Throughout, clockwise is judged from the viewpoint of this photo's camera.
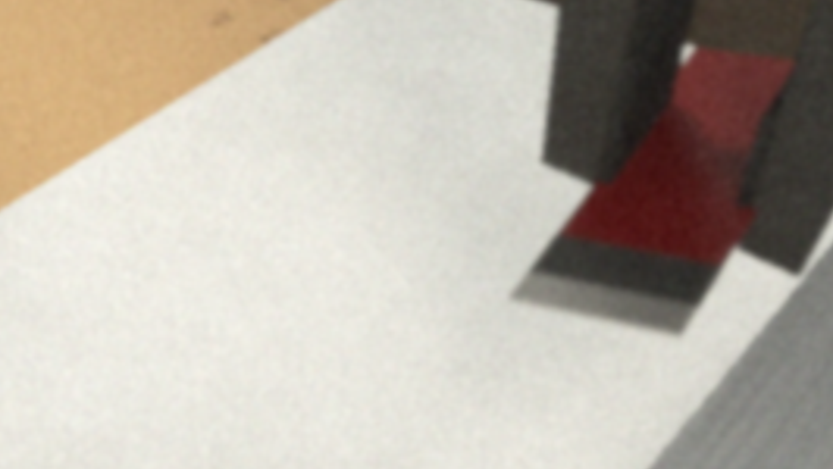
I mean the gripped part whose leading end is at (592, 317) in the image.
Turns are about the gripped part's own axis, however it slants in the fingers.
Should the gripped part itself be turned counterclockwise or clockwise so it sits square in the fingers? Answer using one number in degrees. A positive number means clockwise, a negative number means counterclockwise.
18
